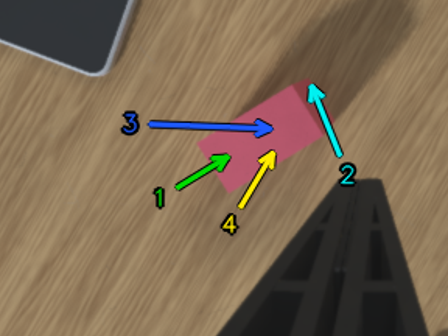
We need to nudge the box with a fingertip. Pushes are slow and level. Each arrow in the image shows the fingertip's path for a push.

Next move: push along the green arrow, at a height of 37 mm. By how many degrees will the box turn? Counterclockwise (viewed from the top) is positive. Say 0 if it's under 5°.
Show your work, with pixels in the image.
The push goes from [178, 187] to [226, 157].
In the image, it goes mostly right.
The center of mass is at [271, 131]. Projected to the push's height, it's at [267, 134].
The push's line passes through the center of mass.
Pushing right, through the center of mass, slides it with almost no turn.
Answer: 0
